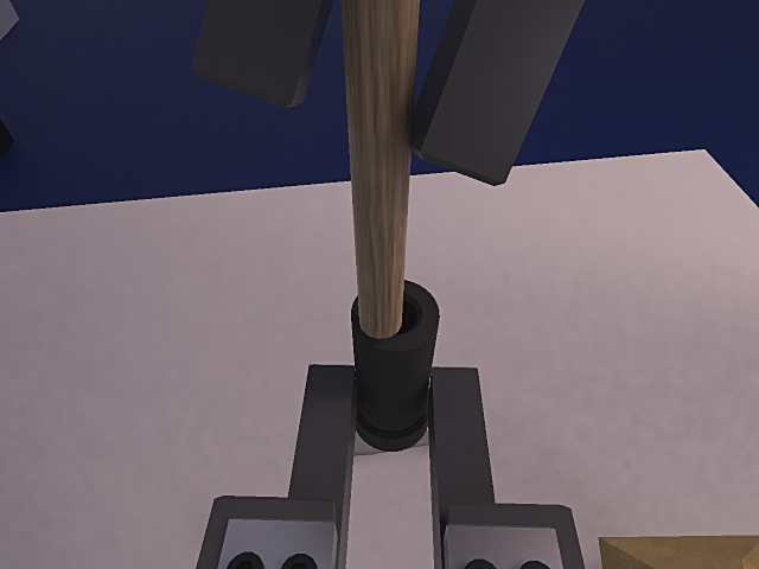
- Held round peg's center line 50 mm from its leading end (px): [380, 64]
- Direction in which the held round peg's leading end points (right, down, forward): [0.00, 0.62, 0.78]
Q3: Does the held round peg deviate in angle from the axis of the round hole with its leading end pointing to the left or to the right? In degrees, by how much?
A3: 0°
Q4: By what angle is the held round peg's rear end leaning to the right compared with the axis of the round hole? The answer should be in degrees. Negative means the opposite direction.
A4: 0
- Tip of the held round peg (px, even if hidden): [380, 322]
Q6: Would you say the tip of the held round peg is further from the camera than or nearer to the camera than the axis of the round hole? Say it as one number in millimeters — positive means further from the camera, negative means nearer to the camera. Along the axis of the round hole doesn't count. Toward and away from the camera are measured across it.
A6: -3.7
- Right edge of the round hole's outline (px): [417, 313]
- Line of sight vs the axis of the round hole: 36°
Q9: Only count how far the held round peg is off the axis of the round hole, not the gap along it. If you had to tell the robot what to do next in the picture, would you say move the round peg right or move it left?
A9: I'd say move it right.
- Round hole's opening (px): [395, 313]
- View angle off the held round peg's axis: 34°
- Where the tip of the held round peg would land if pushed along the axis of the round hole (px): [380, 328]
